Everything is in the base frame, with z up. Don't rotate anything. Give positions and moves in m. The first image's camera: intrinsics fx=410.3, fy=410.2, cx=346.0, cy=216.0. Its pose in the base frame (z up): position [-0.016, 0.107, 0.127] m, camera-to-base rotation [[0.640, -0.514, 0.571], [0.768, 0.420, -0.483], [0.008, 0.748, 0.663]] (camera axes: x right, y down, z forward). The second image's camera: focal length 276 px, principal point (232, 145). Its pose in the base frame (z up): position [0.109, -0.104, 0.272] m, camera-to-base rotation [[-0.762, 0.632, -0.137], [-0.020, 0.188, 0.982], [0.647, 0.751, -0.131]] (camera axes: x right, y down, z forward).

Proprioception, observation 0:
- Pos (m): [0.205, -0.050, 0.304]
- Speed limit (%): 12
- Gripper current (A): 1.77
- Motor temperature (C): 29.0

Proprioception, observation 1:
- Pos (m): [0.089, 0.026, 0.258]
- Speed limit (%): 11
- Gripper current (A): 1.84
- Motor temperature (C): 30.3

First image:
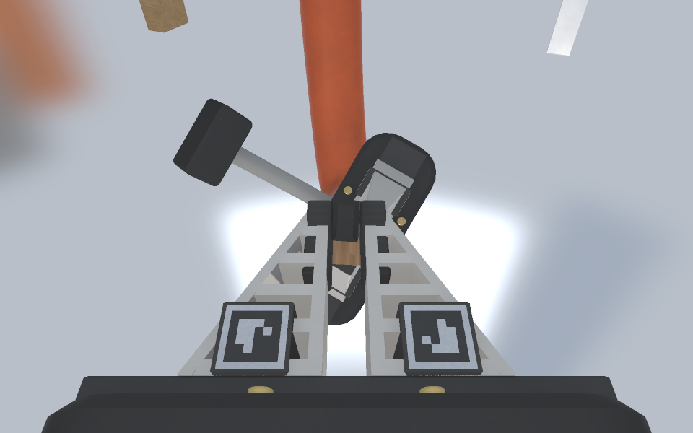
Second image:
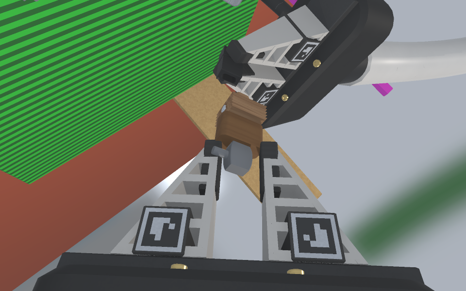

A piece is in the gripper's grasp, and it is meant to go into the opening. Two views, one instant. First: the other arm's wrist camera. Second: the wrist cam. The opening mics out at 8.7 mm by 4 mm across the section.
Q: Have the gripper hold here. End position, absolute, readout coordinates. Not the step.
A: [0.089, 0.026, 0.258]
